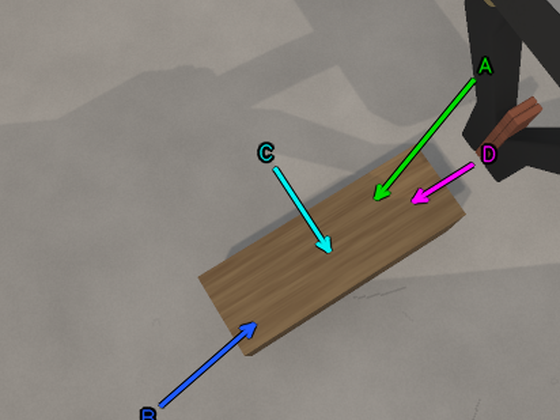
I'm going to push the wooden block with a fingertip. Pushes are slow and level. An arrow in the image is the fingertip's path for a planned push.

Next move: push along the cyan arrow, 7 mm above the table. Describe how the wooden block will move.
It slides along with almost no turn.
